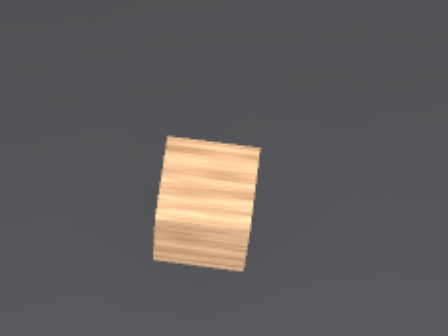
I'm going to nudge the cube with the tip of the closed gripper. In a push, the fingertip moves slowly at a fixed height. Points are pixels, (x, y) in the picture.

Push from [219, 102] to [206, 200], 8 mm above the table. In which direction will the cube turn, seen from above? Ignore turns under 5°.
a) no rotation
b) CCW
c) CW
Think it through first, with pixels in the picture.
In the picture, it goes mostly down.
The center of mass is at [205, 204]. Projected to the push's height, it's at [204, 216].
The push's line passes through the center of mass.
Pushing down, through the center of mass, slides it with almost no turn.
Answer: a
